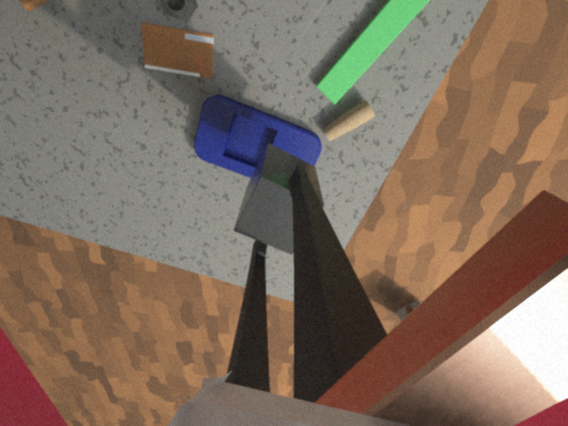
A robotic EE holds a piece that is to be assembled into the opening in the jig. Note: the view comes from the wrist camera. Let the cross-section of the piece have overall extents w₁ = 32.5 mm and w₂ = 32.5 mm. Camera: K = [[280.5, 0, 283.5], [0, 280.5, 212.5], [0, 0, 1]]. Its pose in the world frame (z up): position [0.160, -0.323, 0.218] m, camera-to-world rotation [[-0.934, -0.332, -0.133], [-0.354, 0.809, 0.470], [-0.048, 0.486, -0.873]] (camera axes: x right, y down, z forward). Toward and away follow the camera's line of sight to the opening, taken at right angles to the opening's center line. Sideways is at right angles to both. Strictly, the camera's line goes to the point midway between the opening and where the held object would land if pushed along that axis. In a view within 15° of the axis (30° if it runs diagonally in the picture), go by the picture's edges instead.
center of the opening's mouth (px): (249, 143)
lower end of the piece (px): (280, 176)
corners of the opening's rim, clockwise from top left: (234, 113), (277, 130), (263, 170), (222, 155)
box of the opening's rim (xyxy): [222, 113, 277, 170]
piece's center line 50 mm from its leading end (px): (277, 216)
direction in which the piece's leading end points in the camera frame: [0.01, -0.50, 0.87]
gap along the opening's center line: 41.0 mm
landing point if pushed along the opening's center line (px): (283, 156)
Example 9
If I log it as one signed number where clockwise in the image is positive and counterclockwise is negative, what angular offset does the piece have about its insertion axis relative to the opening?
6.3°
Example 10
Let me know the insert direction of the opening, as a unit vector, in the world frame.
[0.00, 0.00, -1.00]
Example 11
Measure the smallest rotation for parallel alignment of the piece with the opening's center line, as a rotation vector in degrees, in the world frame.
[0, 2, 0]
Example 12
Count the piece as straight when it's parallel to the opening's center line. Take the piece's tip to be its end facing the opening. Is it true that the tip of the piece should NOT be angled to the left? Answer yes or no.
yes
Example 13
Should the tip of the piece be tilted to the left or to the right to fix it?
The tip should be tilted to the right.
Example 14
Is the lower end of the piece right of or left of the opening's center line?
right
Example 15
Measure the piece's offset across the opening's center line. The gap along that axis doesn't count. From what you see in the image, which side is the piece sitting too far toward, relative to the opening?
The right
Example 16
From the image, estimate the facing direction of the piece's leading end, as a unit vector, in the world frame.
[0.04, 0.00, -1.00]
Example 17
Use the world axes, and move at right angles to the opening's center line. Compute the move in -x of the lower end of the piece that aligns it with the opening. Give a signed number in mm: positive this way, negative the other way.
-27.4
